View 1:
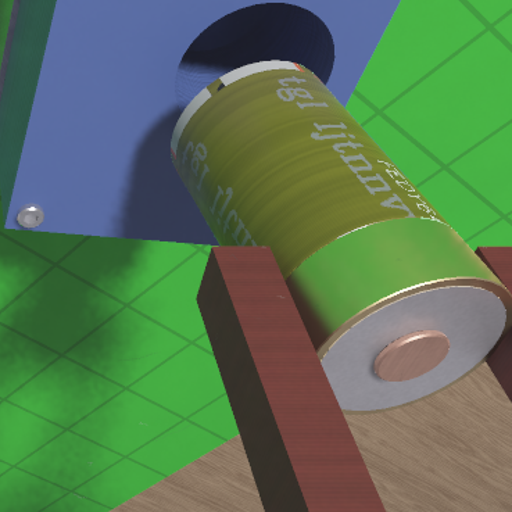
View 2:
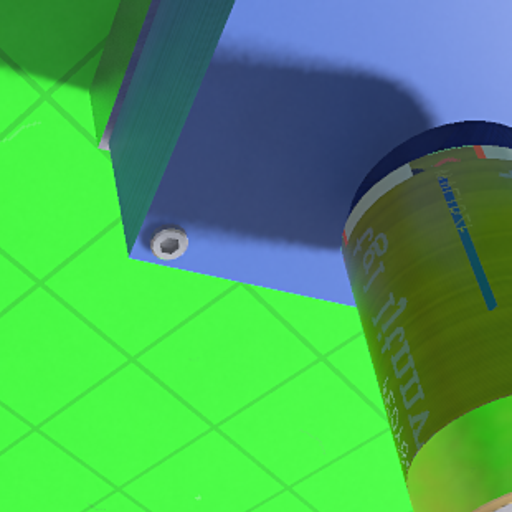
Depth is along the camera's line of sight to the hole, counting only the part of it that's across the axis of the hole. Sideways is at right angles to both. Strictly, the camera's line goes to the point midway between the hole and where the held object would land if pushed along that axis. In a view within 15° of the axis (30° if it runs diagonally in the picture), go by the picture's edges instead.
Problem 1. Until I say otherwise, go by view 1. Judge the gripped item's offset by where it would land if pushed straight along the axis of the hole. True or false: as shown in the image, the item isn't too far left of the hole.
False
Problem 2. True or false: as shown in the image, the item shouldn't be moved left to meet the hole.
True
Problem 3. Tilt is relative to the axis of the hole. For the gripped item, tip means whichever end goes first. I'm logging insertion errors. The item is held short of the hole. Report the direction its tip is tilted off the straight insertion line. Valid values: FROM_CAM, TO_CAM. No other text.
TO_CAM
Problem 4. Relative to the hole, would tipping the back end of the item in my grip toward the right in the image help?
No
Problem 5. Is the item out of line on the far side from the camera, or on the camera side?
On the far side from the camera, 3 mm.
